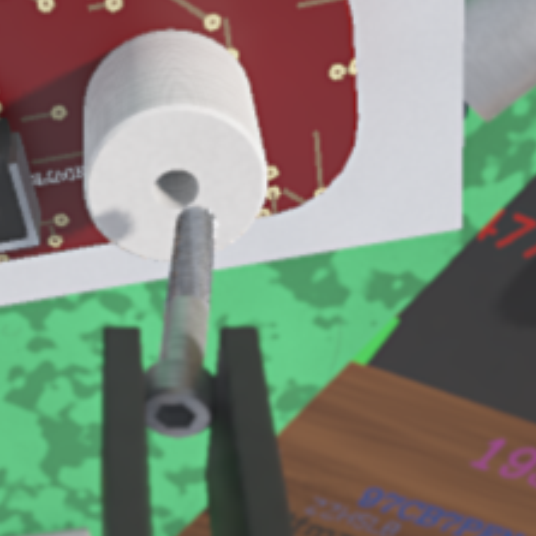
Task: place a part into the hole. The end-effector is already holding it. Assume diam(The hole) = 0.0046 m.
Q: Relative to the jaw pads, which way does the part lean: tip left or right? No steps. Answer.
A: right
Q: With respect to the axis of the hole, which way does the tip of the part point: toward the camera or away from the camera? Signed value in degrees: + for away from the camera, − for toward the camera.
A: -4
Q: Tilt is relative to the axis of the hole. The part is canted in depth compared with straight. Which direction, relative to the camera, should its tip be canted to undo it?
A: Away from the camera
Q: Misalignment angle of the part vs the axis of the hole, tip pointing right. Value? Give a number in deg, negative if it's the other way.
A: 8
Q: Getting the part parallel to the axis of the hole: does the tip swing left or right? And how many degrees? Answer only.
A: left, 8°
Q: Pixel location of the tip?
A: (196, 221)
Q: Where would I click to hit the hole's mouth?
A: (176, 189)
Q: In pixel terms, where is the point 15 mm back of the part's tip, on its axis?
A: (184, 332)
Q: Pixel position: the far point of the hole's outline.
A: (178, 209)
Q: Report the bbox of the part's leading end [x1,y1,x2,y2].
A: [175, 204, 217, 237]
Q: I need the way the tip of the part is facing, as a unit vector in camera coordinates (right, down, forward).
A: [0.13, -0.74, 0.66]
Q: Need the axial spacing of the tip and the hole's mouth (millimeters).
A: 5.6 mm
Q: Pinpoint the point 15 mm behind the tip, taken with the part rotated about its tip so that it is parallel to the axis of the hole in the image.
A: (208, 320)
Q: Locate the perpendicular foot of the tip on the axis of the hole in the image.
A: (179, 221)
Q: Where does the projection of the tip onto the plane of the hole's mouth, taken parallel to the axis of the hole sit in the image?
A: (192, 188)
